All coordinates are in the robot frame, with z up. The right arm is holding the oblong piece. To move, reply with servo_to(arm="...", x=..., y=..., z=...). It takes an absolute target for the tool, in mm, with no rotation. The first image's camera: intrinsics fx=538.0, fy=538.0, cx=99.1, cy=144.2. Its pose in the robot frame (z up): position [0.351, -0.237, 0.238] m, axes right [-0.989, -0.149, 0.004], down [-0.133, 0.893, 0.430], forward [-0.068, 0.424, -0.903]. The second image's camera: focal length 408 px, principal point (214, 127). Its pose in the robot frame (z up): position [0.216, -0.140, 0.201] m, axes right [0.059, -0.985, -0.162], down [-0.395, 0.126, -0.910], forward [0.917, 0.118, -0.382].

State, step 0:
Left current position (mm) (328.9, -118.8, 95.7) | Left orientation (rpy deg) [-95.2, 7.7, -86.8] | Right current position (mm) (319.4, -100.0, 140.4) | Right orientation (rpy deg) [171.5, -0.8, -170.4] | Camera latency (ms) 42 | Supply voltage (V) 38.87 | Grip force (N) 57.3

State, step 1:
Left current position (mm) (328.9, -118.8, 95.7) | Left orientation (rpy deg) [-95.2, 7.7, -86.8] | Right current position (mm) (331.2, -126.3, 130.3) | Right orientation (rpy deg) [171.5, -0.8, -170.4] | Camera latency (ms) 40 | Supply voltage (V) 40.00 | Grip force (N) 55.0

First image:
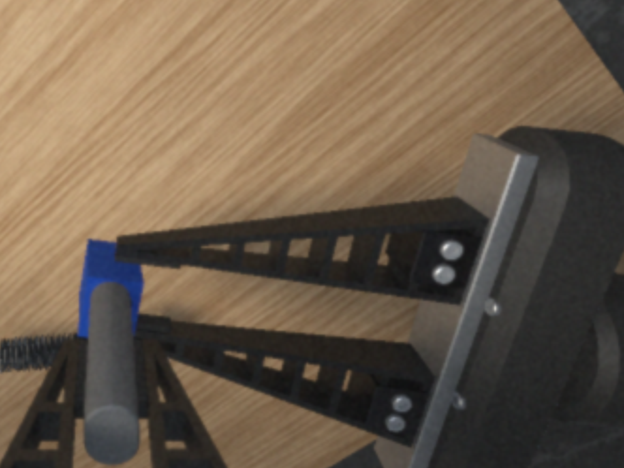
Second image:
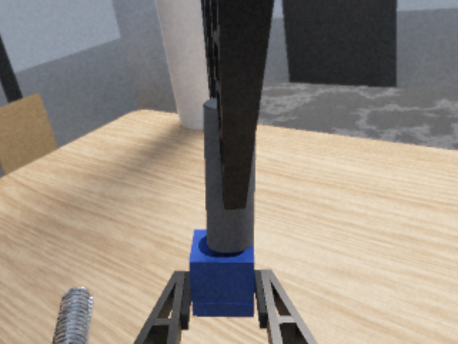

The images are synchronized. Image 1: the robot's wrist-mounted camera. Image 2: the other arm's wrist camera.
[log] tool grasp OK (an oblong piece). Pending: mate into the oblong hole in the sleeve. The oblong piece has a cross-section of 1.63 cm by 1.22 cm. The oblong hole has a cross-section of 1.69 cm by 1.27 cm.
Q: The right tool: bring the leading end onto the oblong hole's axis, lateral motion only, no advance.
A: servo_to(arm="right", x=330.7, y=-123.6, z=130.6)
